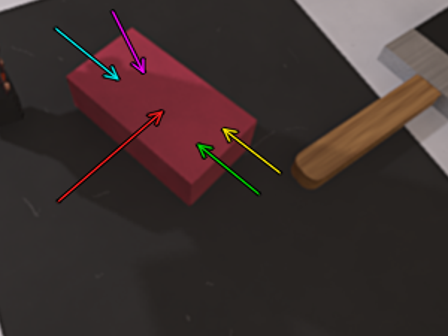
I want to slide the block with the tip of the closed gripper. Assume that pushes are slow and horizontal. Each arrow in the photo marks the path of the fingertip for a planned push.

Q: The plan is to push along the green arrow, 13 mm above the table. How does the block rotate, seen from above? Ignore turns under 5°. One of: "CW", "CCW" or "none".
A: none
